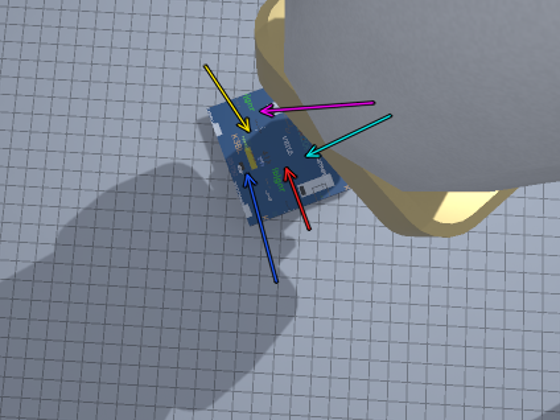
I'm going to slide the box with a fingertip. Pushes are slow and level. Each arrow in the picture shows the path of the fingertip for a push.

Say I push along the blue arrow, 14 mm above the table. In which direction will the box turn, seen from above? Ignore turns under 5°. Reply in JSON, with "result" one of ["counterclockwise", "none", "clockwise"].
{"result": "clockwise"}

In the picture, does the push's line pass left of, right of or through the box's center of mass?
Left of it

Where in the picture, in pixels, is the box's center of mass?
(279, 149)

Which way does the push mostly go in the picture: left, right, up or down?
up

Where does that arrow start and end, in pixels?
From (276, 281) to (247, 174)
